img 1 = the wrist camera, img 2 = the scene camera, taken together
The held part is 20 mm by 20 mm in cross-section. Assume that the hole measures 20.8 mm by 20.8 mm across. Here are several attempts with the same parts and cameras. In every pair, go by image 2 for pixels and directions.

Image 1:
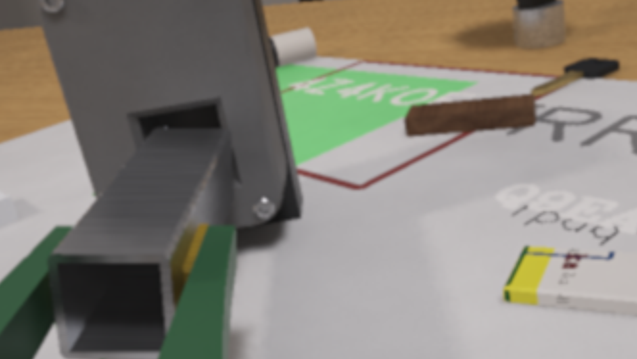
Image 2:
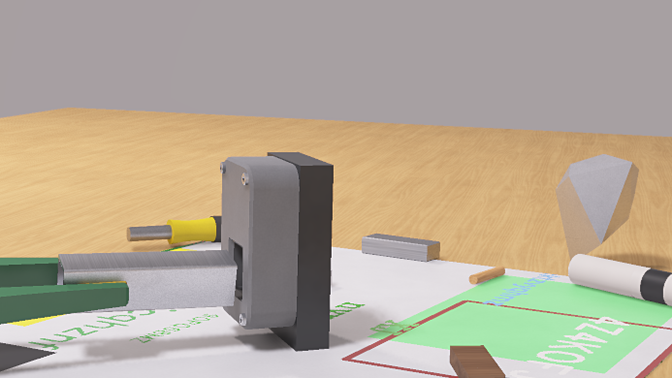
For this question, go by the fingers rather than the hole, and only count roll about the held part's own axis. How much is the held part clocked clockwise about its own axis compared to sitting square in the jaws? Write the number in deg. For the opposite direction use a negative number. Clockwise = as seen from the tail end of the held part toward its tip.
0
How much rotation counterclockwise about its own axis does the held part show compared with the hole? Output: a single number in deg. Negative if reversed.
-10
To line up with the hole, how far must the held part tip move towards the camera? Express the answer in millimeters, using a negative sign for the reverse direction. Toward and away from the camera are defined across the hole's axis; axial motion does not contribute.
-1.2
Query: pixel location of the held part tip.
(229, 277)
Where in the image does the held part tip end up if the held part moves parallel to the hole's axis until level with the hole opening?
(236, 277)

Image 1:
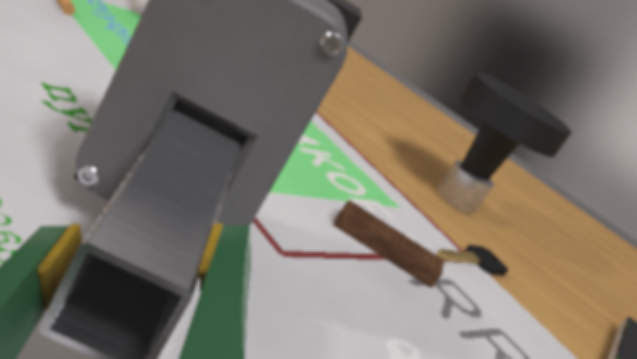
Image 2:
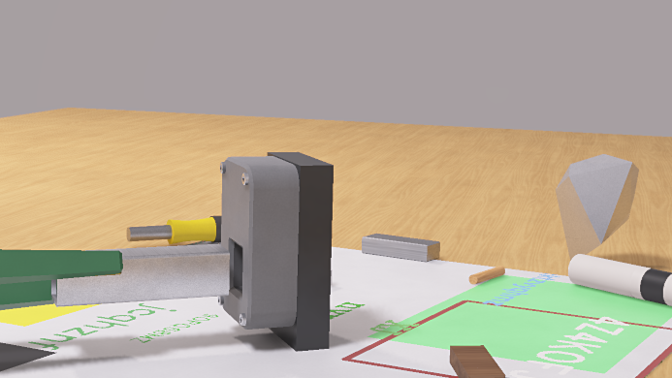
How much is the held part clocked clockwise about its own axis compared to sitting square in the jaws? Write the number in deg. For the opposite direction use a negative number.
+29
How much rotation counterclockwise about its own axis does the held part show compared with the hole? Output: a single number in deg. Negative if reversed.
0
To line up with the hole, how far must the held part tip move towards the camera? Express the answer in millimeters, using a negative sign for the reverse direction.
+0.3
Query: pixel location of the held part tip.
(223, 269)
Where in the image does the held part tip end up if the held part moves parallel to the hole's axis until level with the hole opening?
(235, 268)

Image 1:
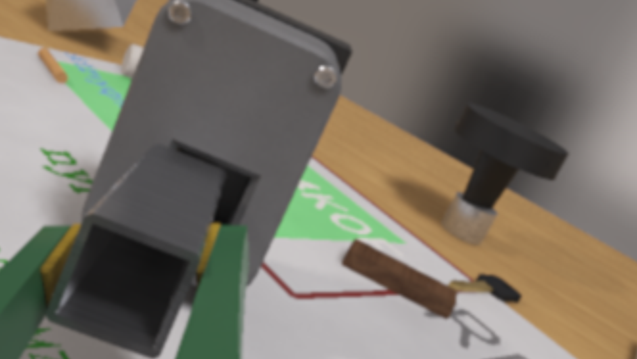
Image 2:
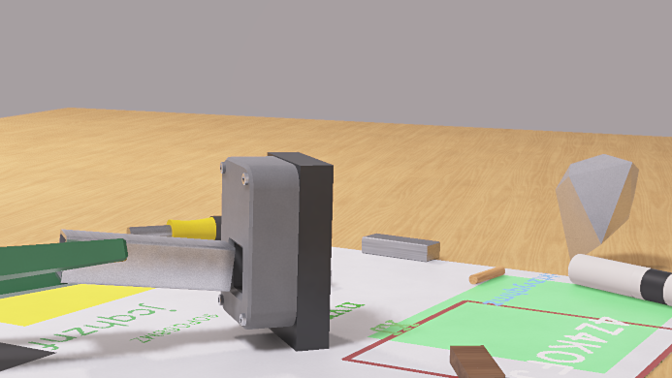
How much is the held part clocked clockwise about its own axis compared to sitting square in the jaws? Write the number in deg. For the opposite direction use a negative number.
+24
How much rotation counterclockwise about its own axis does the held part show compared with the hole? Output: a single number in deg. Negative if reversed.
0
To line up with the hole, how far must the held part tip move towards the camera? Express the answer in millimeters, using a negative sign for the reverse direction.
+5.9
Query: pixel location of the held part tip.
(227, 265)
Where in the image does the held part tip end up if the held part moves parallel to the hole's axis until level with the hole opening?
(231, 265)

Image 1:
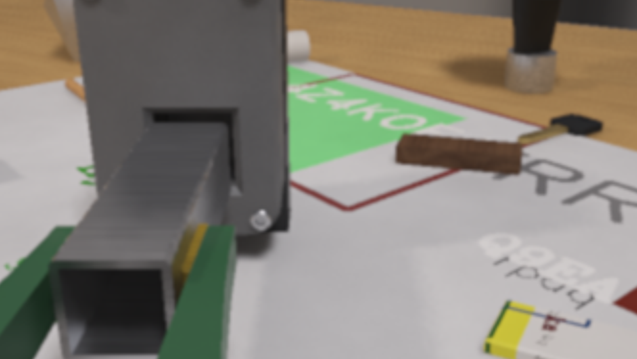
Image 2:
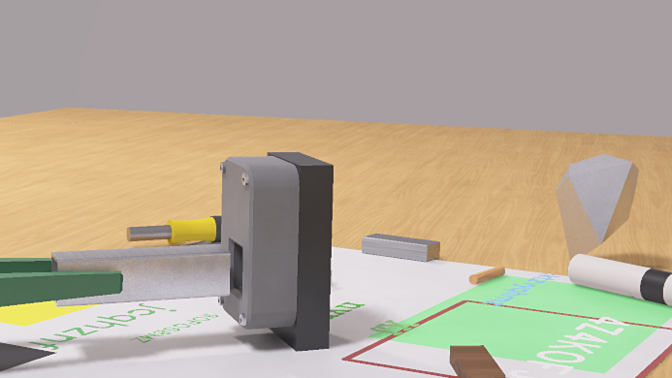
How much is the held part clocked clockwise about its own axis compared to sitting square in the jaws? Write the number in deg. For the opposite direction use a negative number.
0
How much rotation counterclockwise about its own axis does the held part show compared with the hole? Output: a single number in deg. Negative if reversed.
0
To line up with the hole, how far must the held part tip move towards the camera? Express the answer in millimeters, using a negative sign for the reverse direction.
0.0
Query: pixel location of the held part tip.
(224, 269)
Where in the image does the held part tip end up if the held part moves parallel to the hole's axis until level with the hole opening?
(235, 268)
